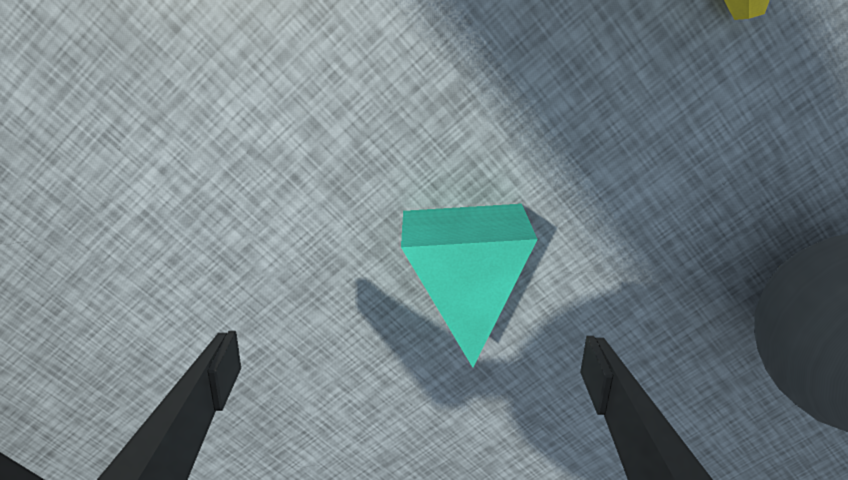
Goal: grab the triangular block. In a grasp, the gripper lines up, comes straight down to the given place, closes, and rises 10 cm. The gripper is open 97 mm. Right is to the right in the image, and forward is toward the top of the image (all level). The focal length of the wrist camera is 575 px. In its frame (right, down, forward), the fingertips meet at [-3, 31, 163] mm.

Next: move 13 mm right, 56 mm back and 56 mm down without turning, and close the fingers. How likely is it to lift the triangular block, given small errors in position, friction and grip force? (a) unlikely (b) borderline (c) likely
a
